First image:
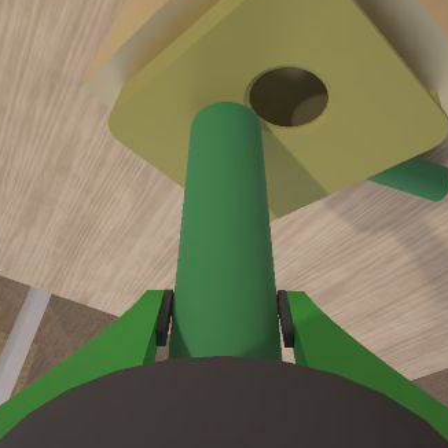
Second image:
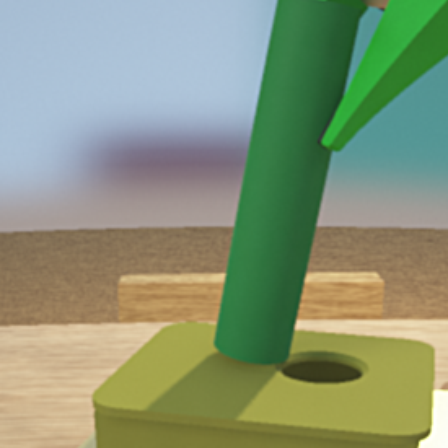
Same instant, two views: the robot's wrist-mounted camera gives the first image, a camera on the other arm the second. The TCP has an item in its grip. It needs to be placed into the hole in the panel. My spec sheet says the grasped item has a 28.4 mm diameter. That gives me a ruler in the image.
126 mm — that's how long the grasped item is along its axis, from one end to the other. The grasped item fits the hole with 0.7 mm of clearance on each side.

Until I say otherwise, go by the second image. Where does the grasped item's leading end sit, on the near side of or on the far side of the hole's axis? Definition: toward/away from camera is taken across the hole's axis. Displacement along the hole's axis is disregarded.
Far side
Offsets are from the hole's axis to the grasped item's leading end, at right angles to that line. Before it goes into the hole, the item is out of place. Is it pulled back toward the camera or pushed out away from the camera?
Pushed out
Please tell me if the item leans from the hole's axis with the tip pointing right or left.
Left
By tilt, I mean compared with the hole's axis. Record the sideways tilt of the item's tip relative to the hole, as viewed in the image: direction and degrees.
Left, 10°
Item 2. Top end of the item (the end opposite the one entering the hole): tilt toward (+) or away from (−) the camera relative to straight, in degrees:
2°
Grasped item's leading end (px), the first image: (225, 131)
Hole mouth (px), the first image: (288, 102)
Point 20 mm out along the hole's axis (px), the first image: (285, 139)
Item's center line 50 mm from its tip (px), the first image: (225, 223)
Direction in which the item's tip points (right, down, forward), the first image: [0.02, -0.66, 0.75]
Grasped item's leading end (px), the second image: (251, 348)
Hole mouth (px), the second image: (322, 366)
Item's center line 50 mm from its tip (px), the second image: (276, 217)
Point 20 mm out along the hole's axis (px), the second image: (324, 312)
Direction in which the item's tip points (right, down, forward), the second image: [-0.19, 0.90, 0.39]
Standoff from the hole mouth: 2.6 mm
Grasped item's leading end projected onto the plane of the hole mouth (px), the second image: (251, 355)
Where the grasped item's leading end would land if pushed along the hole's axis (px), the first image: (226, 127)
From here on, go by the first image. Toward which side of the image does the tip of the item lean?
Left
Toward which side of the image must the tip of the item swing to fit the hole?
Right
